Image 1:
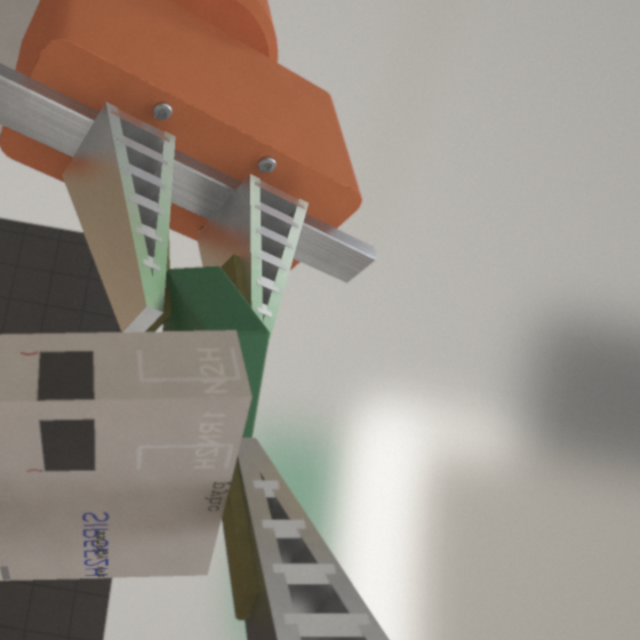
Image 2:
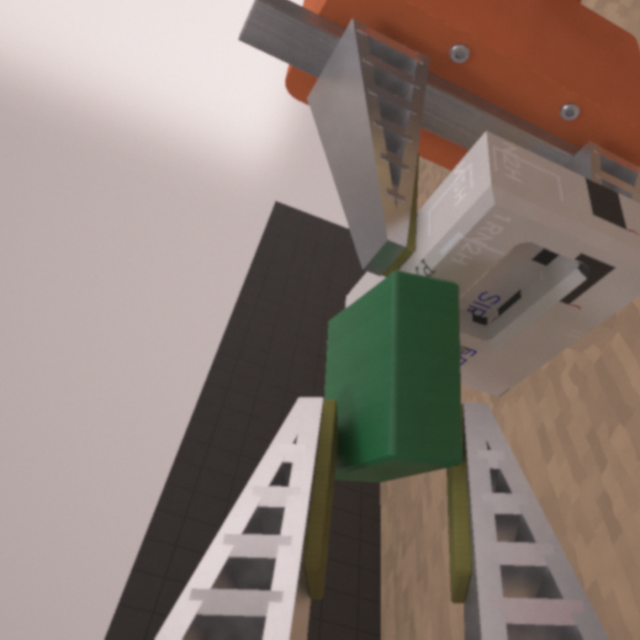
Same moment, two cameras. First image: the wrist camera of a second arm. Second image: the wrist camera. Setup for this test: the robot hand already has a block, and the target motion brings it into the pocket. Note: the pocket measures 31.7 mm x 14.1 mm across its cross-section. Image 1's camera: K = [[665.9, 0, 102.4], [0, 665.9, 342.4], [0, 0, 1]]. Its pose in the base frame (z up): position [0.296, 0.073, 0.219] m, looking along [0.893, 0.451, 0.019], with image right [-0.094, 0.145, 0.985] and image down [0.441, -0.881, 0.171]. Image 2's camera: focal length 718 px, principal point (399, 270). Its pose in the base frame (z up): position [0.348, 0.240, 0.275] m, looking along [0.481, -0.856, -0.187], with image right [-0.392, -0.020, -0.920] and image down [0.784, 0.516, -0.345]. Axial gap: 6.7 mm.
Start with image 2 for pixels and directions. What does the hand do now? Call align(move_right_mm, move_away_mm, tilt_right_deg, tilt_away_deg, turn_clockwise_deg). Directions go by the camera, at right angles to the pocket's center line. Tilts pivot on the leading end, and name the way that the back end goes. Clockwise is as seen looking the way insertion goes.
align(22.4, 10.5, 1, -16, 2)

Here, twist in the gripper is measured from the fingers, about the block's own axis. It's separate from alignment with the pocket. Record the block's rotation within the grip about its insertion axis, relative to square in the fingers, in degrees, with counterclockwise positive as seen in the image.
-26°

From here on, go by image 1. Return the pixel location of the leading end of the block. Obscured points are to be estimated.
(230, 398)

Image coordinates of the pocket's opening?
(110, 416)

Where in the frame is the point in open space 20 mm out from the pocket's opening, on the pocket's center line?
(107, 341)

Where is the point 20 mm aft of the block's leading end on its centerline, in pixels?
(201, 347)

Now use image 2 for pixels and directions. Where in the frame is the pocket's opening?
(504, 302)

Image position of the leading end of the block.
(389, 301)

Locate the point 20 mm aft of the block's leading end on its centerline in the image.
(387, 408)

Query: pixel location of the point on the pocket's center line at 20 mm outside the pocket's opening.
(512, 389)

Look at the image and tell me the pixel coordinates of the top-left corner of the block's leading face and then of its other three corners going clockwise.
(331, 318), (395, 269), (456, 282), (384, 327)

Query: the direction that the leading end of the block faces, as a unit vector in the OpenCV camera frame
[0.01, -0.92, 0.38]

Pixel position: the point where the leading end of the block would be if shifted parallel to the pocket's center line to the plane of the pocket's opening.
(390, 273)

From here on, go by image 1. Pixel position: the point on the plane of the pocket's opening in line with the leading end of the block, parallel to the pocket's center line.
(235, 425)
